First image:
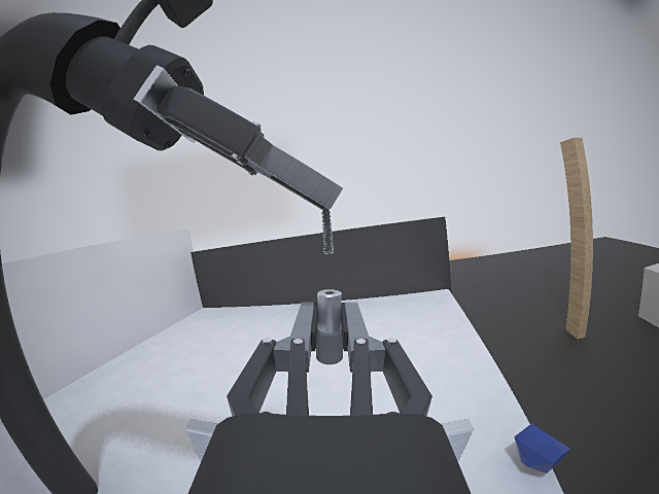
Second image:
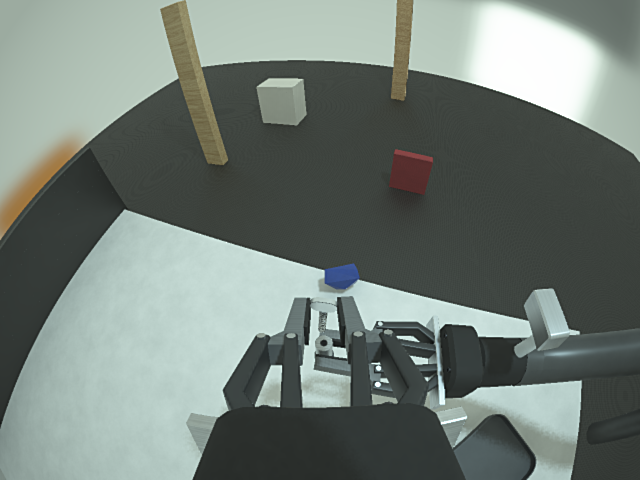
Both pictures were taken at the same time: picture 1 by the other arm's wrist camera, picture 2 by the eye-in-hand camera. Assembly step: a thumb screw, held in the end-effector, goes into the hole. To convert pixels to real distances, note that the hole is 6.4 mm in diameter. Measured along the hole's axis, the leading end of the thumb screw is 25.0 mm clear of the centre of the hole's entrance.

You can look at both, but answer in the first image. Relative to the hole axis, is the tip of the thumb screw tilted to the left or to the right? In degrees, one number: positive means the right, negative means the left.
4
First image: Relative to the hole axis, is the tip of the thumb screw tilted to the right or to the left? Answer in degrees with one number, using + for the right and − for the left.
4
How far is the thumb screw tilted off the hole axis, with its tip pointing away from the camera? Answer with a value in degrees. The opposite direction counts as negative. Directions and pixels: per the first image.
4
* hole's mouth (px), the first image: x=329, y=292
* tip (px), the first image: x=328, y=252
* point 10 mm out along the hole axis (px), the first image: x=329, y=277
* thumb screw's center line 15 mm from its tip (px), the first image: x=327, y=228
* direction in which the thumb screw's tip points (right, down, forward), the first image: [0.07, 0.98, 0.19]
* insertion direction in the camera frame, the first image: [0.00, 0.99, 0.12]
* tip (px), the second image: x=321, y=329
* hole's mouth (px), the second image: x=323, y=342
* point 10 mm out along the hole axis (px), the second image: x=323, y=337
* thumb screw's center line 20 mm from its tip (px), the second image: x=322, y=318
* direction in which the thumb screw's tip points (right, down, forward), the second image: [-0.03, 0.68, 0.74]
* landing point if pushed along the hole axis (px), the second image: x=322, y=343
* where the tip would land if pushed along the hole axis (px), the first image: x=328, y=292
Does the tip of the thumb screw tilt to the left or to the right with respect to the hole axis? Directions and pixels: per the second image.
left
